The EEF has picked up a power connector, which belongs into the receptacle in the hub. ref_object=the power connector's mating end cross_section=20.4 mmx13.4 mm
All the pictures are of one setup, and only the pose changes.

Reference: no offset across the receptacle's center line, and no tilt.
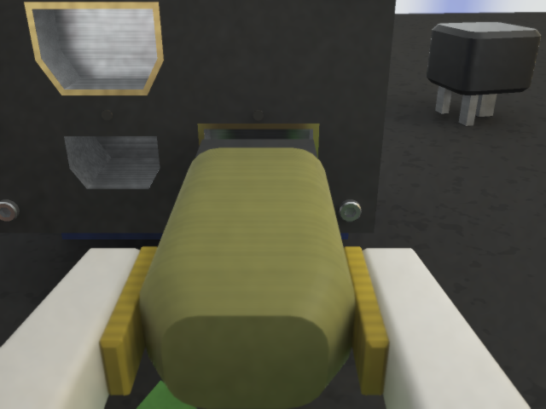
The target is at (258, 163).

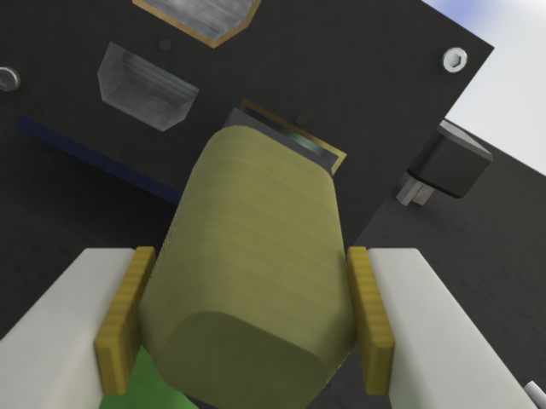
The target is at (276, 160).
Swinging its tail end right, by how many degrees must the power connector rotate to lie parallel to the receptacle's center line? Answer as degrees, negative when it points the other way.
+2
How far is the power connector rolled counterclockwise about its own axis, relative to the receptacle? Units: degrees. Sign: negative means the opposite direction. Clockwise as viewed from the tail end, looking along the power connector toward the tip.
-1

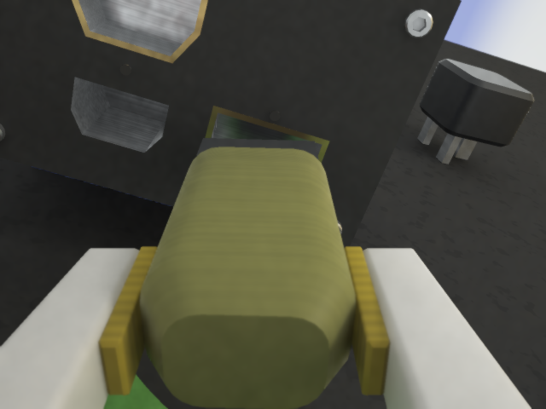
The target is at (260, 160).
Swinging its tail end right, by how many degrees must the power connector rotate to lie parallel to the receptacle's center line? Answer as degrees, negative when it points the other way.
-2
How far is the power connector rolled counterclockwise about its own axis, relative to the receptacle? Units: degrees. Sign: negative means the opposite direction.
+15

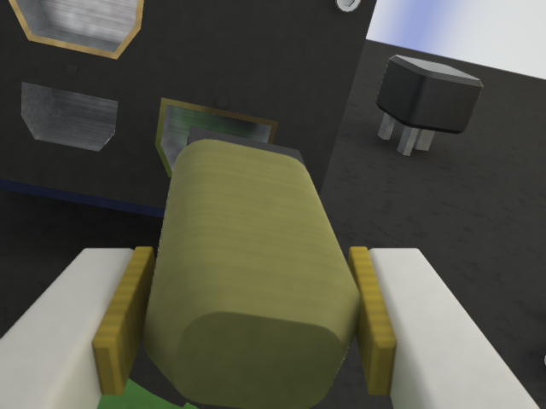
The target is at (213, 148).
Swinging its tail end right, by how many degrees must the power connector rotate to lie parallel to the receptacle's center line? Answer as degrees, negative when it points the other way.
-3
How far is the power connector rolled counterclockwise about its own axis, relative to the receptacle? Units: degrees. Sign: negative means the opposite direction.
-2

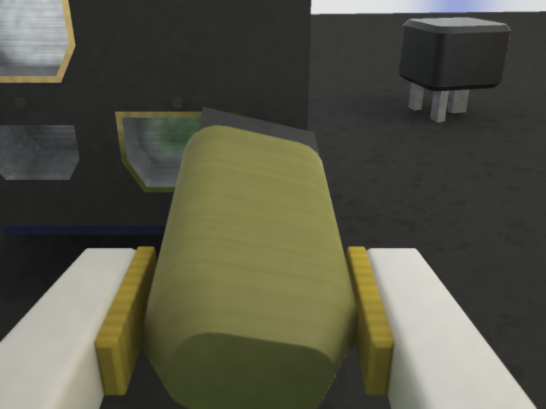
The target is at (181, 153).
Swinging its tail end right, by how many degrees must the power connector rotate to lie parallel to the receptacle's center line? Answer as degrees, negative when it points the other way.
-4
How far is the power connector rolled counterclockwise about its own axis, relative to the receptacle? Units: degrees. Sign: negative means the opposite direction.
-15

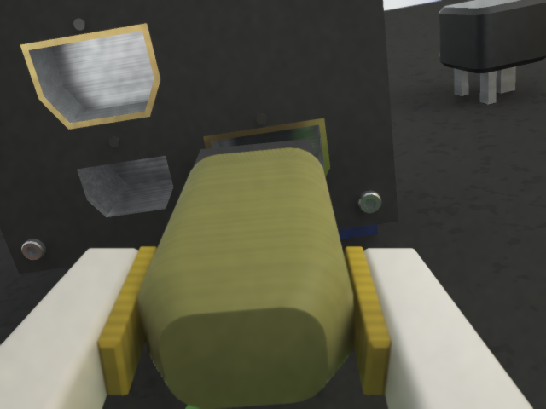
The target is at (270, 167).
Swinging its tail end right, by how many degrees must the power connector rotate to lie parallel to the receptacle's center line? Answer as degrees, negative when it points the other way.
0
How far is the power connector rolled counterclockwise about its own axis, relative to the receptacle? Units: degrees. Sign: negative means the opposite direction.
-3

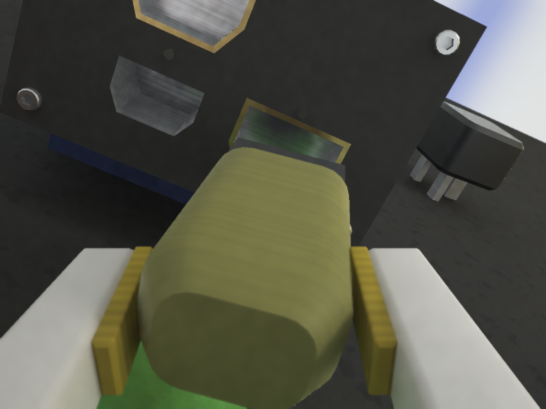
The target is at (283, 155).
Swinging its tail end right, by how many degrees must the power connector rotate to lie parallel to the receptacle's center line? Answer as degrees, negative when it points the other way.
+4
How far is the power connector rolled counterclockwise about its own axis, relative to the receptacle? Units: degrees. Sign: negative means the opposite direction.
+11

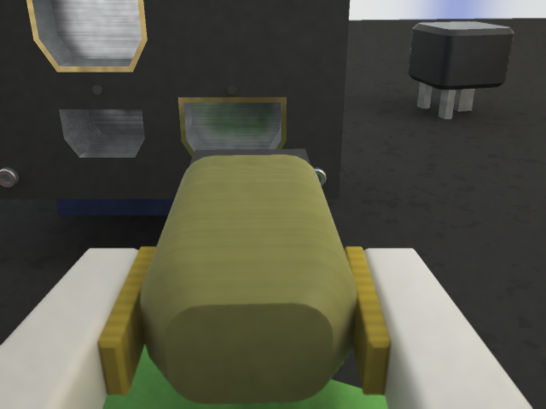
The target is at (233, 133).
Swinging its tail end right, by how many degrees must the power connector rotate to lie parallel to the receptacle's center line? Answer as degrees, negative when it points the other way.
-2
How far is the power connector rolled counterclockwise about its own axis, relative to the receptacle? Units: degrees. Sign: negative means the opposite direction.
0
